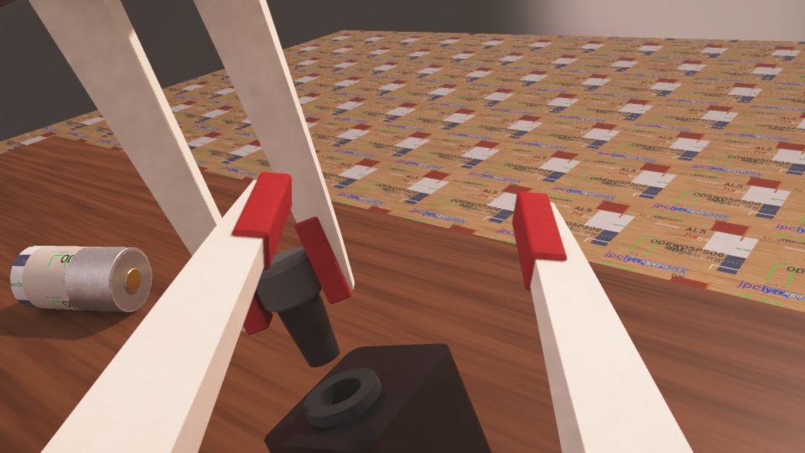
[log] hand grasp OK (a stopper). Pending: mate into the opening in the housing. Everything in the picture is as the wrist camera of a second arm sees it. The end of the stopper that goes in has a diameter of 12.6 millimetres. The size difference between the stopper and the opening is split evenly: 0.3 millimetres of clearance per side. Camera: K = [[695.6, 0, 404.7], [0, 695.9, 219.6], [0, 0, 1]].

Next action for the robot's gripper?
It's lined up and straight, so slide it straight in.

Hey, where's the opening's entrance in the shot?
(339, 391)

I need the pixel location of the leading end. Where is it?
(324, 357)

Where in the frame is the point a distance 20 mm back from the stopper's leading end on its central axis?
(295, 296)

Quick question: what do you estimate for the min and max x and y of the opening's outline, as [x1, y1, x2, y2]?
[318, 377, 361, 405]

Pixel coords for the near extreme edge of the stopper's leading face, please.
(327, 363)

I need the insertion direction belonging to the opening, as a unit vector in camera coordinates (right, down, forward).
[0.36, 0.89, 0.26]

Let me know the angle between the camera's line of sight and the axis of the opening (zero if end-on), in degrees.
64°

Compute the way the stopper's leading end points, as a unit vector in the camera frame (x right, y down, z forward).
[0.36, 0.89, 0.26]

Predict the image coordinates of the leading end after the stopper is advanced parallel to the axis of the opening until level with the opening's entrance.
(340, 390)

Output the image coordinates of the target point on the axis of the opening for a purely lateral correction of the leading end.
(324, 357)

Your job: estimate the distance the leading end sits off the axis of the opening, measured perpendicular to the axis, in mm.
0.2 mm
